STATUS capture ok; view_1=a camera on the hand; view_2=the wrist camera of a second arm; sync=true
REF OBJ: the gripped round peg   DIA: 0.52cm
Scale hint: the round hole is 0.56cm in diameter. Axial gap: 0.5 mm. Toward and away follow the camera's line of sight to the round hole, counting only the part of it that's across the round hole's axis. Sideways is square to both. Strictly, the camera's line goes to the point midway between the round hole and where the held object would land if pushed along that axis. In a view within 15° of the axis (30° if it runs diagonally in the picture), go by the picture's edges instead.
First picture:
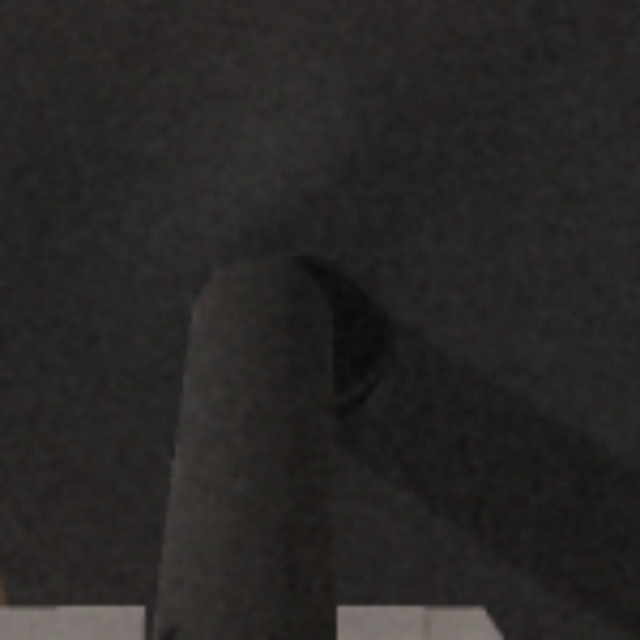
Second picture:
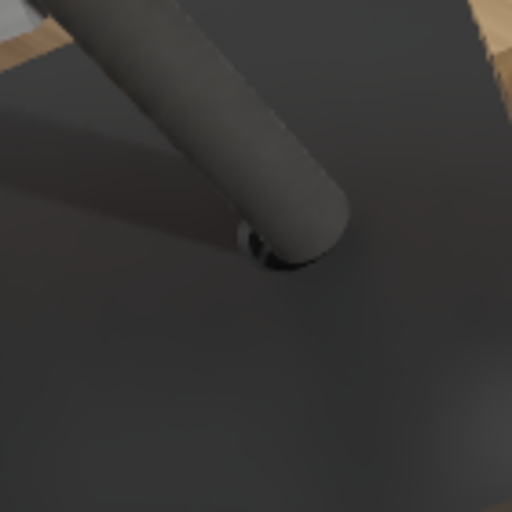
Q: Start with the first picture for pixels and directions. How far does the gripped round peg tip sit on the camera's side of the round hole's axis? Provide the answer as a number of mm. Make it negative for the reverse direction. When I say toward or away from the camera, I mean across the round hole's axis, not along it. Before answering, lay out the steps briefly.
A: The first picture: tip at (262, 322), round hole at (309, 348)
The second picture: tip at (314, 229), round hole at (291, 225)
Let g be the gap along the axis, d the offset away from the first picture's camera, and s the offset to the right in the first picture
s ≈ -1.9 mm
In the first picture it looks 0.0 mm out along the axis: 0.44 g + 0.9 d + 0.02 s = 0.0
In the second picture it looks -0.8 mm out along the axis: 0.67 g + 0.47 d + 0.57 s = -0.8
Solving: g = 0.6 mm, d = -0.3 mm
Answer: 0.3

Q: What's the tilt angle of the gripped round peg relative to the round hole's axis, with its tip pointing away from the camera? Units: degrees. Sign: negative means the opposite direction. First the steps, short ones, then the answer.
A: Tip at (262, 322)
10 mm back along its center line: (254, 455)
If it were straight, that would be at (196, 454)
The difference has a component of 26.2 px nearer to the camera
At about 30.13 px/mm, that's 26.2 / 30.13 = 0.9 mm
Its back end leans asin(0.9 / 10) = 5° that way, so its tip points further from the camera
Answer: 5

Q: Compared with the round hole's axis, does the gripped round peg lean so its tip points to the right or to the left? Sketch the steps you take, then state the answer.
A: Tip at (262, 322)
10 mm back along its center line: (254, 455)
If it were straight, that would be at (196, 454)
The difference has a component of 53.8 px to the right
At about 31.34 px/mm, that's 53.8 / 31.34 = 1.7 mm
Its back end leans asin(1.7 / 10) = 10° that way, so its tip points to the left
Answer: left
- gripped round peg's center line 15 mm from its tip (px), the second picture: (174, 75)
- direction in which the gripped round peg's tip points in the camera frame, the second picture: [0.50, 0.42, 0.76]
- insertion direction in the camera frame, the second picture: [0.33, 0.45, 0.83]
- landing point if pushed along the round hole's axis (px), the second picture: (317, 234)
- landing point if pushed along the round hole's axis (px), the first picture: (265, 316)
